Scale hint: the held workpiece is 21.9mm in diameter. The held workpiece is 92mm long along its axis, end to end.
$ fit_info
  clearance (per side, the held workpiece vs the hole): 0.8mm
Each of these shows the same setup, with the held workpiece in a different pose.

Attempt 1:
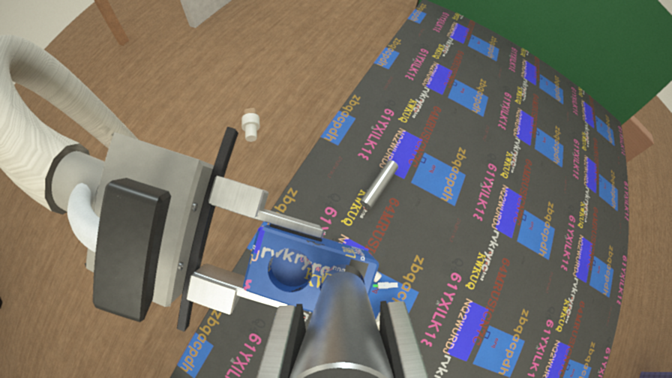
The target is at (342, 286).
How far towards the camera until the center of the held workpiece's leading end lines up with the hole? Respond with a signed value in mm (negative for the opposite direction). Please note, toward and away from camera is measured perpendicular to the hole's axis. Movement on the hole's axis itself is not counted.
+1

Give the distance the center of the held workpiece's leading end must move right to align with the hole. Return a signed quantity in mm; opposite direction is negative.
0

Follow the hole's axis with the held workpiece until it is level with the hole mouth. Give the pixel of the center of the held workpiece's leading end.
(342, 287)

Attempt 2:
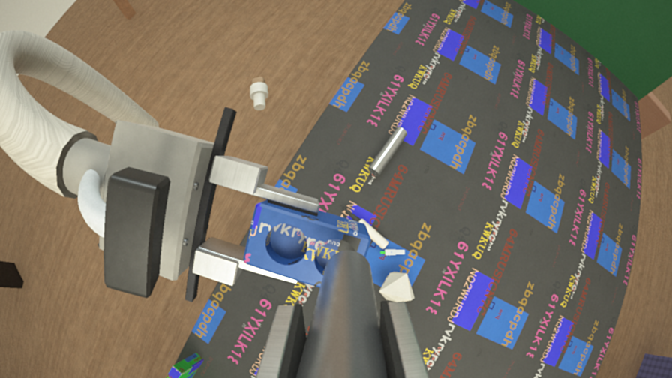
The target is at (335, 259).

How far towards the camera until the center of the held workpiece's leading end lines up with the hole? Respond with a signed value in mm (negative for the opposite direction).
-1

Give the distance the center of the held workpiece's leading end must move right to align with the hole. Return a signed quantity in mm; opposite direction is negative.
-6

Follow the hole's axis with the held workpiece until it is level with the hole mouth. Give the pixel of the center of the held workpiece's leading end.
(347, 258)

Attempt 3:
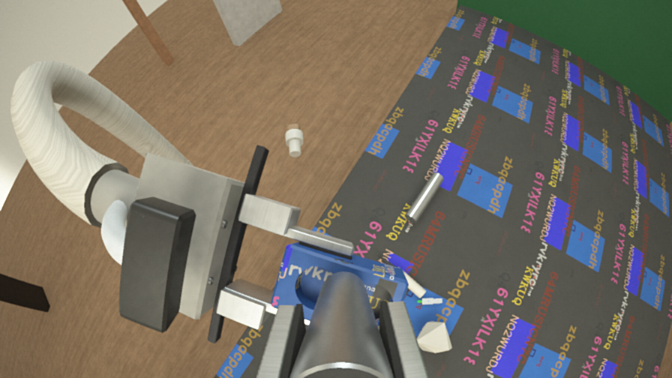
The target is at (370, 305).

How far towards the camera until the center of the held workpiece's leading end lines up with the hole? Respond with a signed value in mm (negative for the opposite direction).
-5

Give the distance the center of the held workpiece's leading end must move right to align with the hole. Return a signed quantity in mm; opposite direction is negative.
+14

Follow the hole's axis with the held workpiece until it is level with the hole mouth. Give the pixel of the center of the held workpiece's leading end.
(345, 290)

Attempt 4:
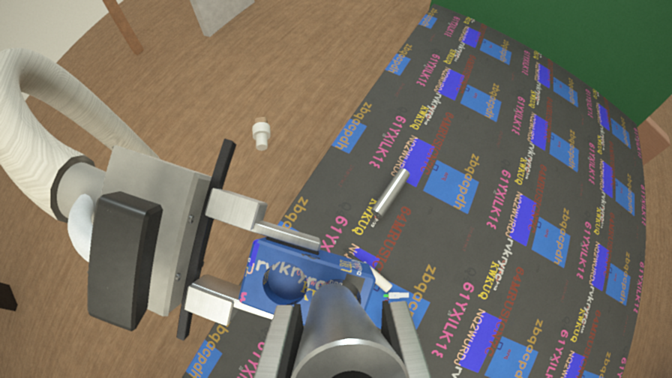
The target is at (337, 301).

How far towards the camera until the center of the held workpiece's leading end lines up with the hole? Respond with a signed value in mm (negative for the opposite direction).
0

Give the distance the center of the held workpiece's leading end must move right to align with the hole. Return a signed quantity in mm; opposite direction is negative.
+2

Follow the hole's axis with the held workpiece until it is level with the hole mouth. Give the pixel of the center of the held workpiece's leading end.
(333, 301)

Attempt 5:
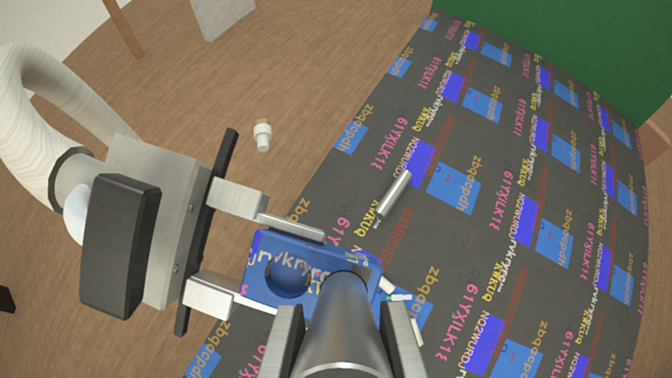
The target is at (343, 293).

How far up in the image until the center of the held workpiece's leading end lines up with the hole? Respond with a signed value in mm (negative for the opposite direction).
0

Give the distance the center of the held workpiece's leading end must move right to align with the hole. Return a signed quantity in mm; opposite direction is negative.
0

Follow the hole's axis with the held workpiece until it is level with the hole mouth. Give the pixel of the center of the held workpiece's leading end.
(343, 293)

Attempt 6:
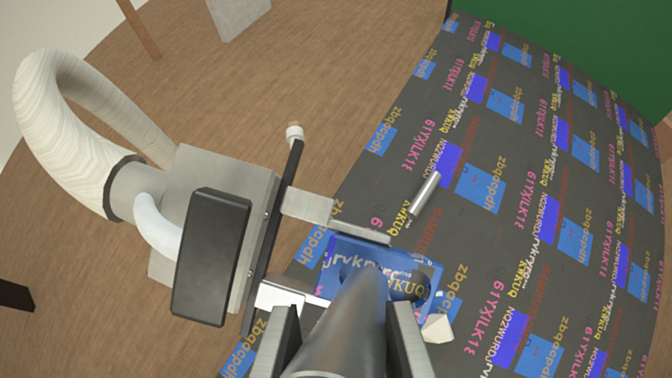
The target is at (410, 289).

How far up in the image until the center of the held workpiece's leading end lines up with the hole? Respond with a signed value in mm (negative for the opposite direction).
-6

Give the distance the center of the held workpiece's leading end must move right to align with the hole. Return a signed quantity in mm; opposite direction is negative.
+24

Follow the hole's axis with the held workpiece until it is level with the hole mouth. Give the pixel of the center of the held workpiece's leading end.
(365, 280)

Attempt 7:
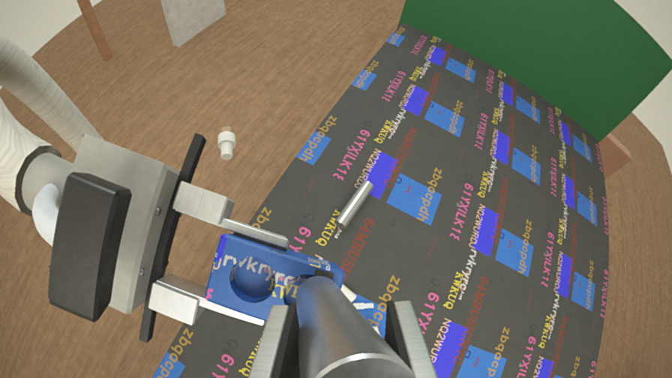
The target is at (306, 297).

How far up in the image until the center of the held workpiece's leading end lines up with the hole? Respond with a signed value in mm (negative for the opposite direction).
-1

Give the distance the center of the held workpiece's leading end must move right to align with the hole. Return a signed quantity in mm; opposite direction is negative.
-6

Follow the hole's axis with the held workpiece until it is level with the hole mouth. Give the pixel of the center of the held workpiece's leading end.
(318, 296)

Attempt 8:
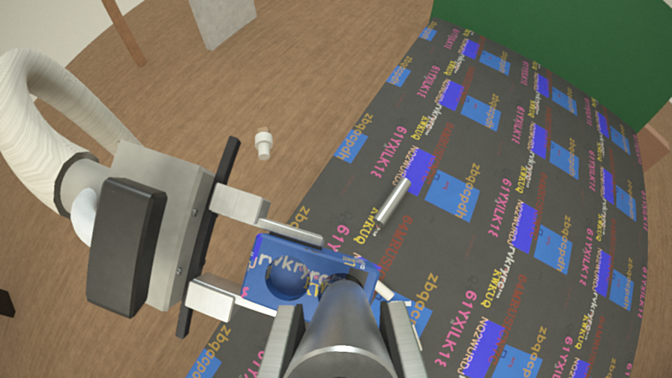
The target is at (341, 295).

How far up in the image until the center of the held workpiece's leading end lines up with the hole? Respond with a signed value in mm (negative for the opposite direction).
+2

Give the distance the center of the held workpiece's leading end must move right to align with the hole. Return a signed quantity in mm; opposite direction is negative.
-2

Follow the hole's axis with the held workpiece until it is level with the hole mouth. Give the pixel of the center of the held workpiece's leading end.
(344, 299)
